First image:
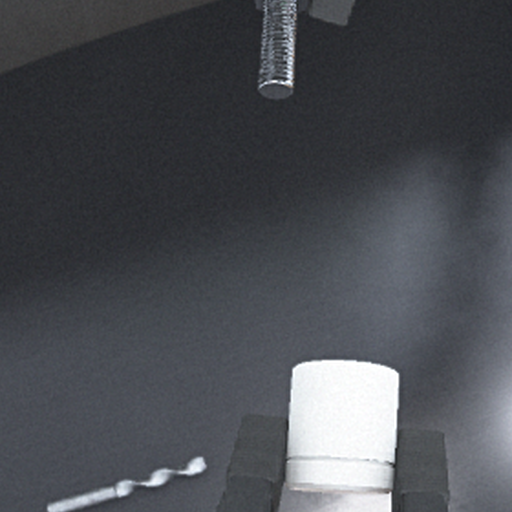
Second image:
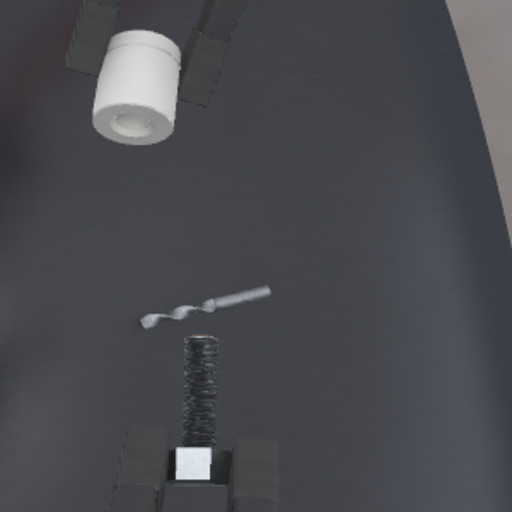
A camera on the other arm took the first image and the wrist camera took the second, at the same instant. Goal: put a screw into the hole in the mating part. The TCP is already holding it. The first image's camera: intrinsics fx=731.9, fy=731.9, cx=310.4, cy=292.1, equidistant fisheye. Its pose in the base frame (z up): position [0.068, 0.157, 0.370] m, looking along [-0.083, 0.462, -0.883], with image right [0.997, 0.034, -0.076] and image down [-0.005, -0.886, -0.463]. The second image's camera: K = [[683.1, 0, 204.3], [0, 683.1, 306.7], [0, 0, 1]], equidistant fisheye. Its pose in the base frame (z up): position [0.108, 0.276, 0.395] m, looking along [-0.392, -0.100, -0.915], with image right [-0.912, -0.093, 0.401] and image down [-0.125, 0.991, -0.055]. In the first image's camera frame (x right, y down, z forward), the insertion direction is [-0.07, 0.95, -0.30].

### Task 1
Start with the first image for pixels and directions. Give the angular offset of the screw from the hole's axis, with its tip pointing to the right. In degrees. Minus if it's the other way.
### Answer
+2
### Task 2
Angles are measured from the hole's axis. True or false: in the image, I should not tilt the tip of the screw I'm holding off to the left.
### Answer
False
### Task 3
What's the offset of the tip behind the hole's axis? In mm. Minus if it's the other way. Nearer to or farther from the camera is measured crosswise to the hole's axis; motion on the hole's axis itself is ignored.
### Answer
-13.0
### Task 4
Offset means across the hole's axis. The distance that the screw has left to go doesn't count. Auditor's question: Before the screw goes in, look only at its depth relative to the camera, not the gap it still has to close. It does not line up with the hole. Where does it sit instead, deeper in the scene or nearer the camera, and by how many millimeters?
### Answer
Nearer the camera, 13.0 mm
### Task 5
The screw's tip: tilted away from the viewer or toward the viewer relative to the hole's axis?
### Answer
away
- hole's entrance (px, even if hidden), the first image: (345, 371)
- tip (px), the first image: (275, 91)
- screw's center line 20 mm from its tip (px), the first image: (280, 17)
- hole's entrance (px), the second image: (132, 125)
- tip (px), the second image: (201, 339)
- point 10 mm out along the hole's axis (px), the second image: (128, 158)
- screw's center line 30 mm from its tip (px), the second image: (198, 472)
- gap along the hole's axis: 58.1 mm
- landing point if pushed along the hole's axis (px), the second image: (217, 117)
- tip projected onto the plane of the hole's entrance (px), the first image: (249, 350)
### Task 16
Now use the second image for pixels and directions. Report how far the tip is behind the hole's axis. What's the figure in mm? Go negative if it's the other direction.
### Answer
-8.4
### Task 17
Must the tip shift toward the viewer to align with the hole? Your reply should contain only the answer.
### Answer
no
